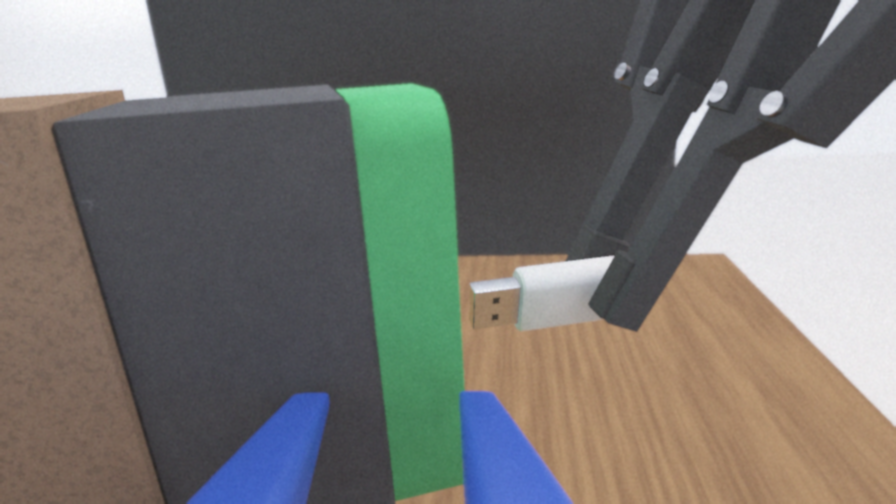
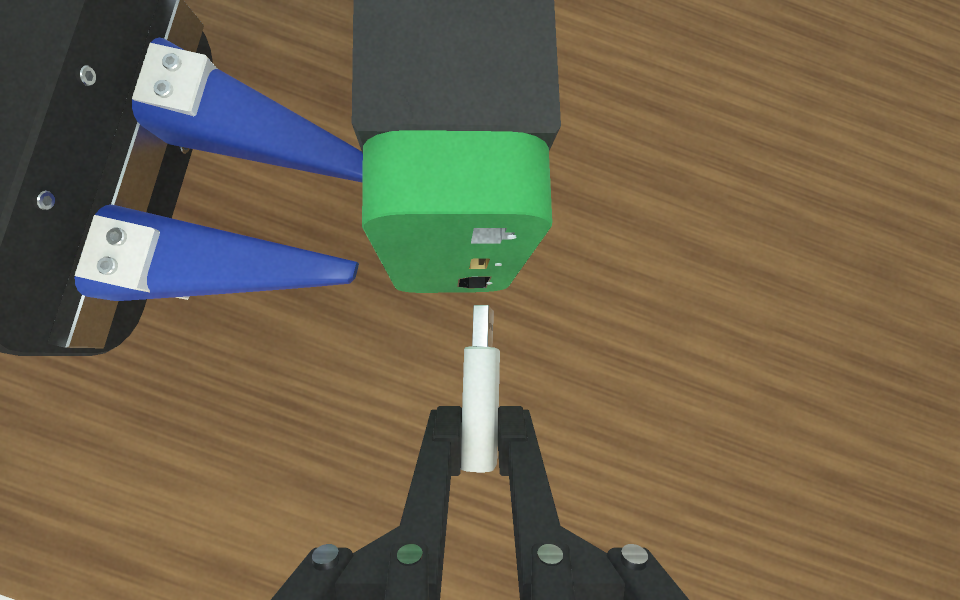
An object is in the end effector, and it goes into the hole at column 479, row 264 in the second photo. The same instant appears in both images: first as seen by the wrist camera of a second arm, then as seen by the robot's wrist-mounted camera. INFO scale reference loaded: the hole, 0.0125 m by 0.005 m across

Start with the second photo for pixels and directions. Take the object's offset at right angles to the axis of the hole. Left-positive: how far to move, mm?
1.0 mm

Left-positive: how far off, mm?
-1.0 mm

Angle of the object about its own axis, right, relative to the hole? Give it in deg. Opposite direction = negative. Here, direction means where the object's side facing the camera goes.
-12.2

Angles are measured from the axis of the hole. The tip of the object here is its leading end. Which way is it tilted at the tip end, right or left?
right

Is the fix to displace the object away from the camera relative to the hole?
No

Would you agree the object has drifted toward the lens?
No

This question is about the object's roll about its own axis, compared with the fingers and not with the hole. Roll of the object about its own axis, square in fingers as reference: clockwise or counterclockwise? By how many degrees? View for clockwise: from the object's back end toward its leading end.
counterclockwise, 8.1 degrees

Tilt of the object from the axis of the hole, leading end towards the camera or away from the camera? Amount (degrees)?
towards, 0.6 degrees

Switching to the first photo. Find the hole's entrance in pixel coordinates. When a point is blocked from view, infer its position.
(430, 270)

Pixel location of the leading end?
(471, 306)

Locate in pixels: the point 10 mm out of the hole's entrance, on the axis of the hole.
(470, 264)

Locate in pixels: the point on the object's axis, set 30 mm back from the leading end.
(582, 291)

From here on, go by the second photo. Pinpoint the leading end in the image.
(483, 307)

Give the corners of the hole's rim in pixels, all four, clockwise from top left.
(471, 258), (490, 258), (486, 268), (469, 269)

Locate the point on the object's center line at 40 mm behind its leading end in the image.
(479, 447)

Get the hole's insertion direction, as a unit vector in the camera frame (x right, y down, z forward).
[-0.03, -0.99, 0.15]

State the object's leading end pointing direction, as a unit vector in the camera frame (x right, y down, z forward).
[0.03, -0.99, 0.14]

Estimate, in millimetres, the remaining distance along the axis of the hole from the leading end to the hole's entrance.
10.3 mm

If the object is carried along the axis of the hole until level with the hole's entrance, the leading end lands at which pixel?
(482, 273)

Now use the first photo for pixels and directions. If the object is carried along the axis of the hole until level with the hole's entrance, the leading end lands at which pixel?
(431, 313)

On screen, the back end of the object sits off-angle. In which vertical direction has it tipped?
Down

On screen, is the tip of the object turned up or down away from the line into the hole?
up

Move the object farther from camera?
No

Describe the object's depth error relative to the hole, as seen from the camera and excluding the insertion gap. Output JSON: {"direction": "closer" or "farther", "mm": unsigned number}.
{"direction": "farther", "mm": 7.0}

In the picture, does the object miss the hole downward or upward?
It misses downward in the picture.

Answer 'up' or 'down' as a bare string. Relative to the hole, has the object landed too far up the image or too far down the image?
down
